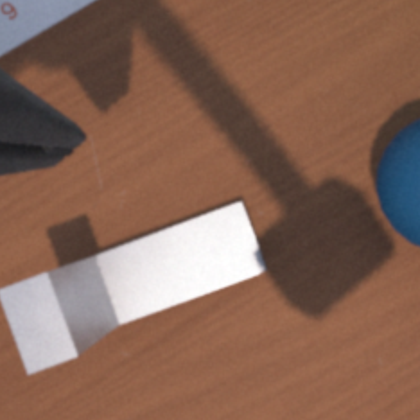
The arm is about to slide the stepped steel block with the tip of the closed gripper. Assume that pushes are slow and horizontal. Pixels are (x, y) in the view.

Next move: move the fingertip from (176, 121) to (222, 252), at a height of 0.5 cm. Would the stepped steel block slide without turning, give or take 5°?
No.
